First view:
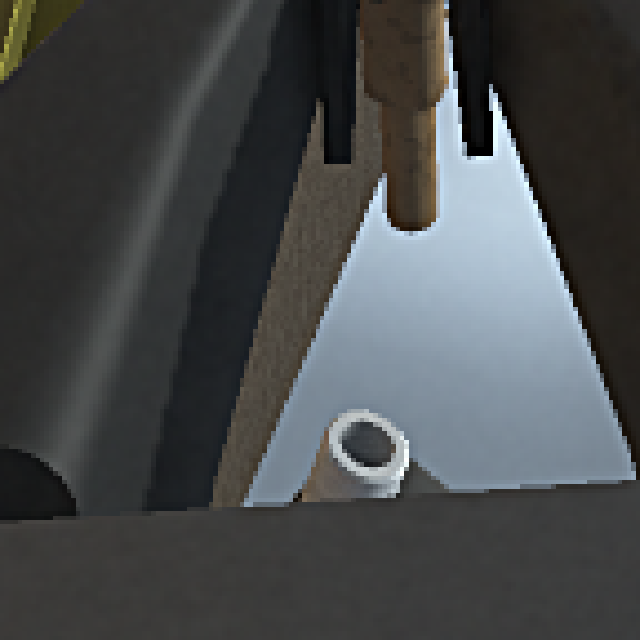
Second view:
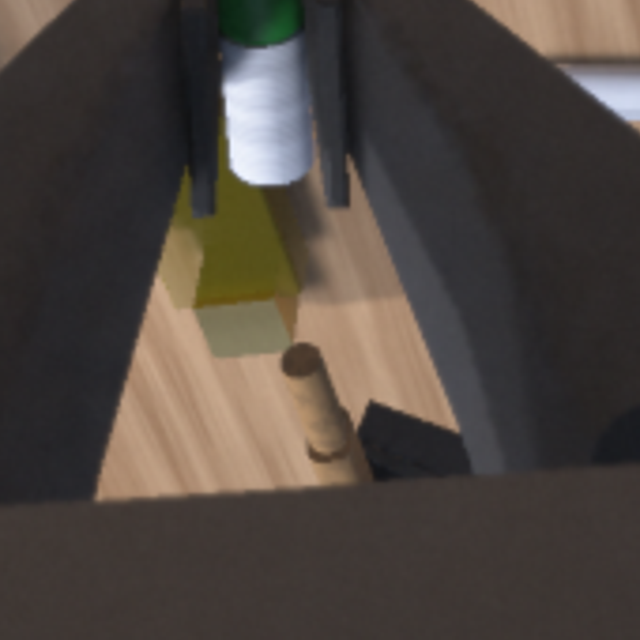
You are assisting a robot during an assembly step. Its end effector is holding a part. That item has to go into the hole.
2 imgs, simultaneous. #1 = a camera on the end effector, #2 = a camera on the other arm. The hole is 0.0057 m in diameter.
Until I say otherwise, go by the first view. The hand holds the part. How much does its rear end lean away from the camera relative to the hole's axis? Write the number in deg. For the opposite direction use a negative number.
-7
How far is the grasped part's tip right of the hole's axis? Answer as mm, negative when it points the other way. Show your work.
Leading end at (412, 214), hole at (367, 444)
Gap along the axis ≈ 28.7 mm
Pushed straight in, it lands at (331, 433)
Its miss has a component of 38.0 px left
Scale that way ≈ 10.13 px/mm
Offset = 38.0 / 10.13 = 3.8 mm
Answer: -3.8
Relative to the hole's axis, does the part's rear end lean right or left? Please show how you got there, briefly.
Leading end at (412, 214)
20 mm back along its center line: (404, 44)
If it were straight, that would be at (474, 45)
The difference has a component of 65.6 px left
At about 11.21 px/mm, that's 65.6 / 11.21 = 5.9 mm
Its rear end leans asin(5.9 / 20) = 17° that way, so its leading end points right
Answer: left
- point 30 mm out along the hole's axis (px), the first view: (454, 215)
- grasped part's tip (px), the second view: (300, 360)
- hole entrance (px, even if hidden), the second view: (273, 163)
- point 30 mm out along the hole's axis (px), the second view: (291, 392)
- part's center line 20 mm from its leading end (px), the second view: (337, 455)
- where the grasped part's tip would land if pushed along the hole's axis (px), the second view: (283, 143)
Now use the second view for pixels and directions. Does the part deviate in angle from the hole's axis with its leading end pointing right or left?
left
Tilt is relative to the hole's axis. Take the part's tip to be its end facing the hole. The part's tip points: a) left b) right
a
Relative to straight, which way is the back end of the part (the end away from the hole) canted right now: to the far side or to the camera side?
Far side
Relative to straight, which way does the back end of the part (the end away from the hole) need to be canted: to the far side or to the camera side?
Camera side
